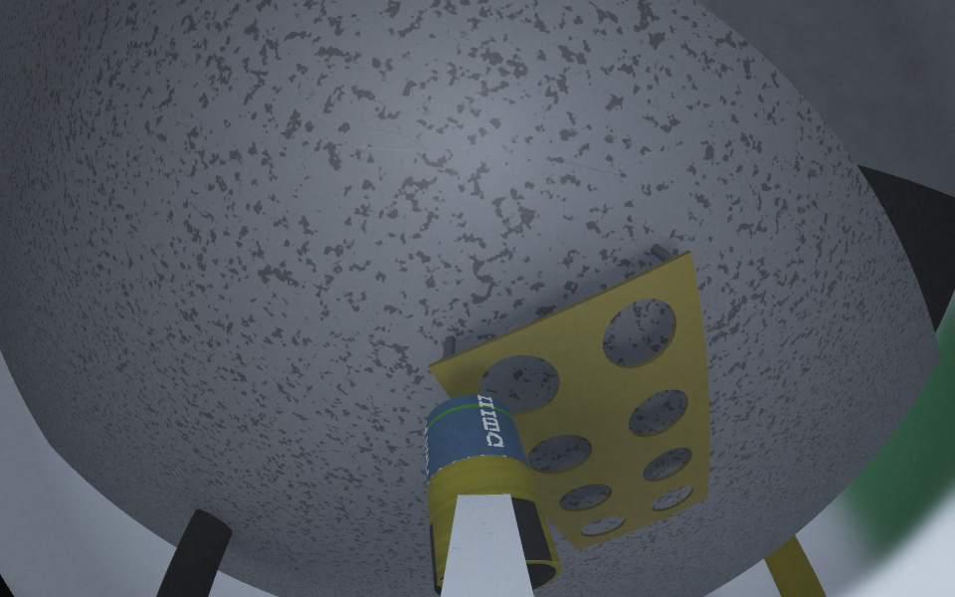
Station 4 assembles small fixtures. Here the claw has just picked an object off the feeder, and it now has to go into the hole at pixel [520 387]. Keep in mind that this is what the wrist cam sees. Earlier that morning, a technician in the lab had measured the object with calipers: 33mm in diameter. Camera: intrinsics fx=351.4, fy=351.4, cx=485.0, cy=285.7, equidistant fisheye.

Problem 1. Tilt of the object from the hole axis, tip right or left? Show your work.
Tip at (469, 426)
20 mm back along its center line: (477, 469)
If it were straight, that would be at (468, 470)
The difference has a component of 8.1 px right
At about 3.07 px/mm, that's 8.1 / 3.07 = 2.6 mm
Its back end leans asin(2.6 / 20) = 7° that way, so its tip points left
=> Left
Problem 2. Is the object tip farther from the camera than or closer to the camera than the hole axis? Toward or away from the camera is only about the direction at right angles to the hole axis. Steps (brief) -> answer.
Tip at (469, 426), hole at (520, 387)
Gap along the axis ≈ 22.2 mm
Pushed straight in, it lands at (470, 388)
Its miss has a component of 2.9 px closer to the camera
Scale that way ≈ 1.78 px/mm
Offset = 2.9 / 1.78 = 1.6 mm
=> Closer
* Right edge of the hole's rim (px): (559, 383)
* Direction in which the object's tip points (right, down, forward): [-0.15, -0.40, 0.91]
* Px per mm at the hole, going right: 2.4
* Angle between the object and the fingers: 7 degrees
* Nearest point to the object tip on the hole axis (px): (525, 426)
